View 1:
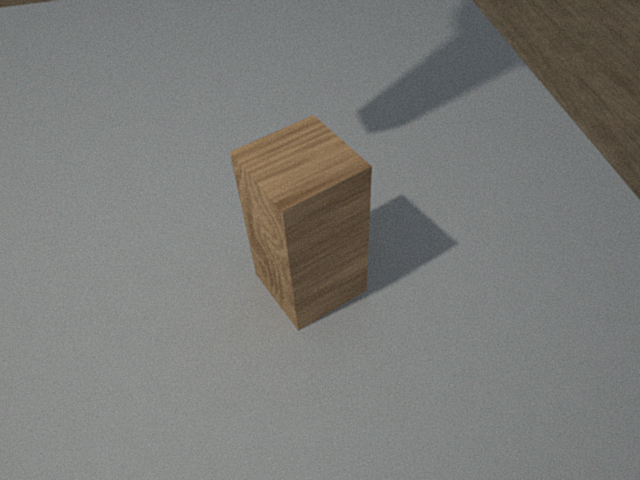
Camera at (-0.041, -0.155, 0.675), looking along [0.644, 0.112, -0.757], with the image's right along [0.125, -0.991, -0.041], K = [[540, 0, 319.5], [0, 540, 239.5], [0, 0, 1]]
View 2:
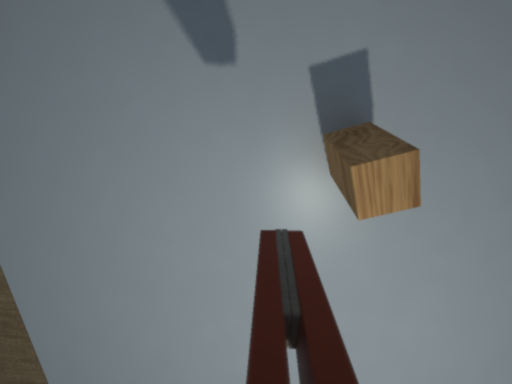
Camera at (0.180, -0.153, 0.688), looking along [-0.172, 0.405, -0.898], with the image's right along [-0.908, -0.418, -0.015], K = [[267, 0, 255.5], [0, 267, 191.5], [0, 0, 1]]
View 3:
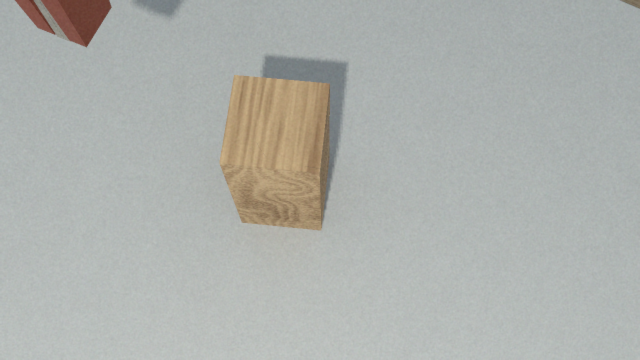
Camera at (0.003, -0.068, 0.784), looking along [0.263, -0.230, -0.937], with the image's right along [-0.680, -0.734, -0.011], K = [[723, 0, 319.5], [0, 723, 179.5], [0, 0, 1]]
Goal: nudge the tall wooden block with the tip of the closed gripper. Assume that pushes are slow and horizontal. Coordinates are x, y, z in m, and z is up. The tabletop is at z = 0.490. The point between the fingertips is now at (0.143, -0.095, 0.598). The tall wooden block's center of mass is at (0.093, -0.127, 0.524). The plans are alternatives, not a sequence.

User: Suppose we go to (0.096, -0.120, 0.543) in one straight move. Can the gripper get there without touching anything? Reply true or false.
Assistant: false

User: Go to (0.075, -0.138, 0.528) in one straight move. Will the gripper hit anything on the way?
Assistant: Yes.

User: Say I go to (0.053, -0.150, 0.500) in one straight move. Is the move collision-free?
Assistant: No.
